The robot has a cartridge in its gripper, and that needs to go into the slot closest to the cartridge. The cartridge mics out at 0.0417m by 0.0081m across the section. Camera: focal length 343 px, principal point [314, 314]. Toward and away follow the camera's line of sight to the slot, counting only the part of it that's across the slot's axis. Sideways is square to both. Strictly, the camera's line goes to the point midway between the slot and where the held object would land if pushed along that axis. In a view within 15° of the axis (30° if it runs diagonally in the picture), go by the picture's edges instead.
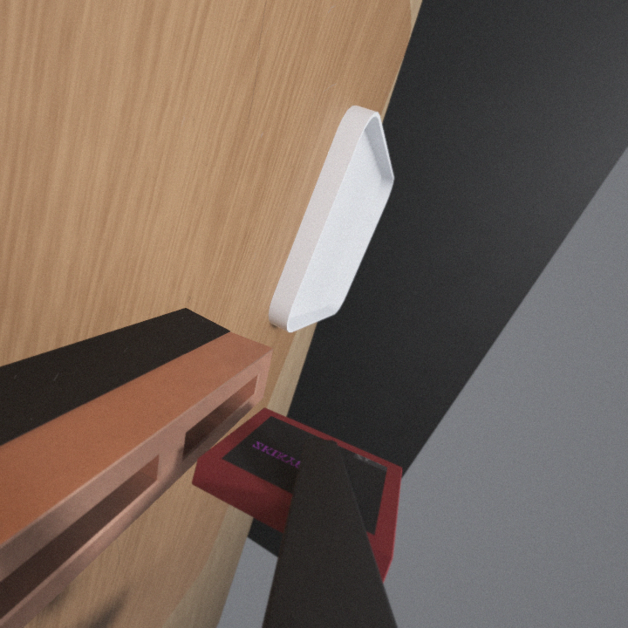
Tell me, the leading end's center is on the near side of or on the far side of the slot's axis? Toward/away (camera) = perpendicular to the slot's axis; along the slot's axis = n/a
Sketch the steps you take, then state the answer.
Leading end at [233, 439], slot at [227, 410]
Gap along the axis ≈ 7.4 mm
Pushed straight in, it lands at [214, 430]
Its miss has a component of 2.0 px to the near side
Scale that way ≈ 1.12 px/mm
Offset = 2.0 / 1.12 = 1.8 mm
Final answer: Near side

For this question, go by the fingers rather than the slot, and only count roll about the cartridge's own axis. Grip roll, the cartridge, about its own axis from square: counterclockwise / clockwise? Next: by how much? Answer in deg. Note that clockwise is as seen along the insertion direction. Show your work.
Across its leading end, its midline runs from [230, 449] to [236, 428]
Square in the fingers, that would run from [233, 446] to [233, 431]
So it's rolled about 28° clockwise
Final answer: Clockwise, 28°

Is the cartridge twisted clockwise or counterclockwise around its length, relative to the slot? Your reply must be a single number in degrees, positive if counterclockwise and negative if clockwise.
-10

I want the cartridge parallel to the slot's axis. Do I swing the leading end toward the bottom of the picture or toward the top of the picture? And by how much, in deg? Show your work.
Leading end at [233, 439]
50 mm back along its center line: [378, 508]
If it were straight, that would be at [378, 508]
The difference has a component of 0.0 px toward the bottom of the picture
At about 3.75 px/mm, that's 0.0 / 3.75 = 0.0 mm
Its back end leans asin(0.0 / 50) = 0° that way
Final answer: 0°

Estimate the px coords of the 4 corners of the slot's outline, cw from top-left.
[186, 433], [259, 374], [255, 394], [183, 458]

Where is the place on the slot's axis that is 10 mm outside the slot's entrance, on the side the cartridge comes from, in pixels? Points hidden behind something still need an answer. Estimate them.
[251, 421]

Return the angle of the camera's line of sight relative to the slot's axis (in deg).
68°

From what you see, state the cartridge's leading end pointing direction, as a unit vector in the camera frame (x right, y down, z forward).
[-0.91, -0.31, 0.26]

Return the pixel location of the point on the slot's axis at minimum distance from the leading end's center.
[245, 418]

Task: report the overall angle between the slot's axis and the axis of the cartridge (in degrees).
0°
